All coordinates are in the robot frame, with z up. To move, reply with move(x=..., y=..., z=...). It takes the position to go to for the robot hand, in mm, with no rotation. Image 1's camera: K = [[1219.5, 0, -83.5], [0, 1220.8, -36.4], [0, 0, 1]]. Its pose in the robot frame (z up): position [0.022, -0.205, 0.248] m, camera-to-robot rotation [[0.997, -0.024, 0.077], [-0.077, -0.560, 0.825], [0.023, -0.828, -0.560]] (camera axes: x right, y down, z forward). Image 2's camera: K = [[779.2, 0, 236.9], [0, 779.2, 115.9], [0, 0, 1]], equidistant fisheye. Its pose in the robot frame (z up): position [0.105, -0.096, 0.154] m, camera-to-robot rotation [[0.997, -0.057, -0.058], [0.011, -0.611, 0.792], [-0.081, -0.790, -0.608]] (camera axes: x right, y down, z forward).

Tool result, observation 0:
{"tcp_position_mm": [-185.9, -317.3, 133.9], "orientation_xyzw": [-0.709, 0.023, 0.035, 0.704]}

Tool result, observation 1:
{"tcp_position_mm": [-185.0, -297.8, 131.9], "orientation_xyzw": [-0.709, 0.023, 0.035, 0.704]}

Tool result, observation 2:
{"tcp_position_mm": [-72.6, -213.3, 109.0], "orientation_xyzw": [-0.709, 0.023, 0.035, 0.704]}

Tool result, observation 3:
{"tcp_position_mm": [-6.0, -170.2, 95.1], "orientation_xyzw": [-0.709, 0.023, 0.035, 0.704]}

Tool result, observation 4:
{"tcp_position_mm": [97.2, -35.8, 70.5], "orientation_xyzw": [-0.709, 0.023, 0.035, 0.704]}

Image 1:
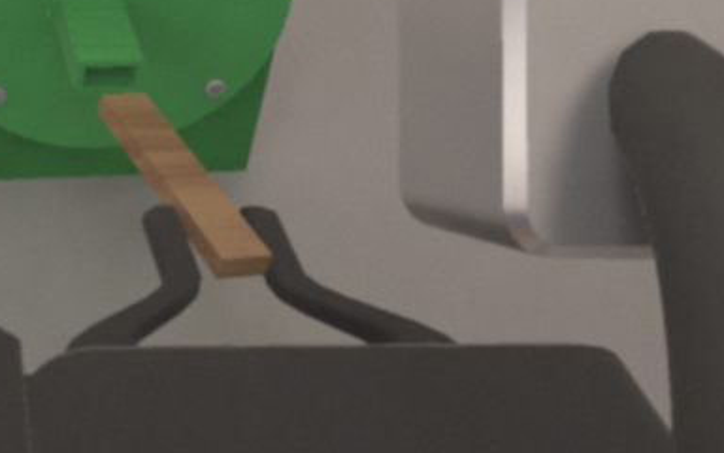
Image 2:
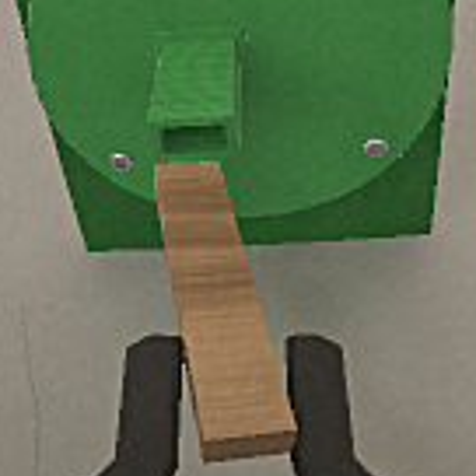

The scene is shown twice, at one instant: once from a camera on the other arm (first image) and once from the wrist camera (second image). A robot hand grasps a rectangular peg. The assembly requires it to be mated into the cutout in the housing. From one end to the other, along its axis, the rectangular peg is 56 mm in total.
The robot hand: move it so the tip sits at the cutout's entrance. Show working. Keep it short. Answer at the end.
Now at [97.2, -35.8, 70.5]
Move by [0.2, 12.7, -2.9]
x: 97.2 + 0.2 = 97.4
y: -35.8 + 12.7 = -23.1
z: 70.5 - 2.9 = 67.6
So: move(x=97.4, y=-23.1, z=67.6)
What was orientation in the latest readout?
[-0.709, 0.023, 0.035, 0.704]
